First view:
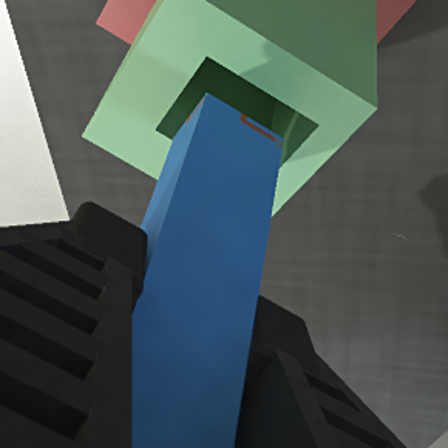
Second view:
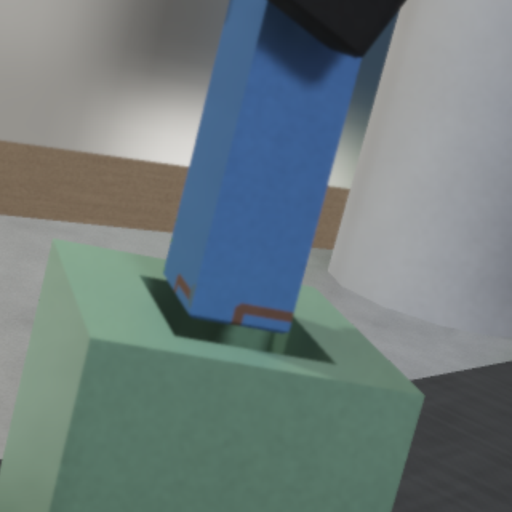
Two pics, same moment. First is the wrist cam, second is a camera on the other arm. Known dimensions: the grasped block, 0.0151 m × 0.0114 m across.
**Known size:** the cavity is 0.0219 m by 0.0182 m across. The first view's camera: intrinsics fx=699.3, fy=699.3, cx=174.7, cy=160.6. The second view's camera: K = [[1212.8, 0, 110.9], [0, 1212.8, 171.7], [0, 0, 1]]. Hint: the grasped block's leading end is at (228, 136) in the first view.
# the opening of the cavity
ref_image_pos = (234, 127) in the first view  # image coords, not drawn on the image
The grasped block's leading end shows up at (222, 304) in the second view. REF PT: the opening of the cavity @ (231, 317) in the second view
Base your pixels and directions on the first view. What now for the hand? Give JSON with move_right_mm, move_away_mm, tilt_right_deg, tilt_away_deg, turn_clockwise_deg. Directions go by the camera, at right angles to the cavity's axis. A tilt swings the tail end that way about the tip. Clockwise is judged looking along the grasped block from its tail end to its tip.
{"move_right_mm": 0.6, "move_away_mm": -1.3, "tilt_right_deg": 0, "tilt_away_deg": 0, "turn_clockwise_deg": 0}

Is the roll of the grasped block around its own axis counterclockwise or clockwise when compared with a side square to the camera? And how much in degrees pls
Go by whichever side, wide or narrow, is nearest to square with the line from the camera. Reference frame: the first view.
clockwise, 20 deg

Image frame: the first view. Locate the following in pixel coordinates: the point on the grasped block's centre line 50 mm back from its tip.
(160, 388)

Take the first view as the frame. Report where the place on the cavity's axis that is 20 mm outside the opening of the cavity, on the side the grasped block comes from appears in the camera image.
(214, 204)

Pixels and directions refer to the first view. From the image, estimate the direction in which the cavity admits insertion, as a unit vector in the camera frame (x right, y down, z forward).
[0.21, -0.61, 0.77]

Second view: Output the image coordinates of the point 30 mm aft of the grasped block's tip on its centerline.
(287, 47)

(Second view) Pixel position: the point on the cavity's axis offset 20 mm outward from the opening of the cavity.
(275, 148)

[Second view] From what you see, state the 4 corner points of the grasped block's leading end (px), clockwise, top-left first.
(166, 278), (249, 293), (282, 333), (191, 317)

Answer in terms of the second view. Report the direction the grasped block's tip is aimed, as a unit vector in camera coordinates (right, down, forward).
[-0.22, 0.96, 0.18]

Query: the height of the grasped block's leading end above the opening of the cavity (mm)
1 mm

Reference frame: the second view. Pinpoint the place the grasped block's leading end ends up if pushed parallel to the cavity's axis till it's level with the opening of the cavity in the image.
(219, 314)

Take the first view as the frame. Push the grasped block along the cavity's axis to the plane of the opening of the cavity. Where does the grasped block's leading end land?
(229, 132)
